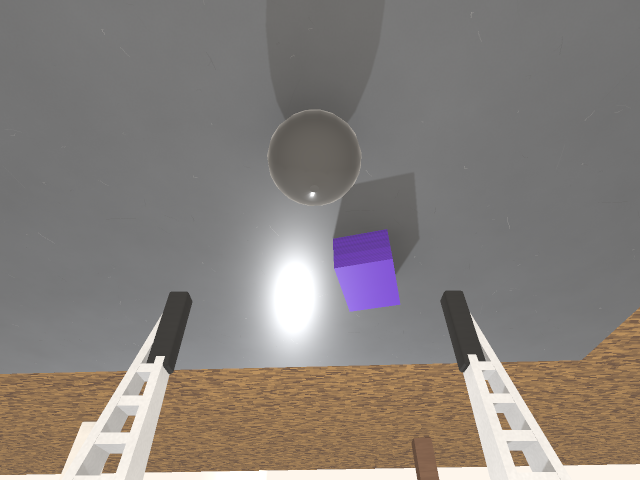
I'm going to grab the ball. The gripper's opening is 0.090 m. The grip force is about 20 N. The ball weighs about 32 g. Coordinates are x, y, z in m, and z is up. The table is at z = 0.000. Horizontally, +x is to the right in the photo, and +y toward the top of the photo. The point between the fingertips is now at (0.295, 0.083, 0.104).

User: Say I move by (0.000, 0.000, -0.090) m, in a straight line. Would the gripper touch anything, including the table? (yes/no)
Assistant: no
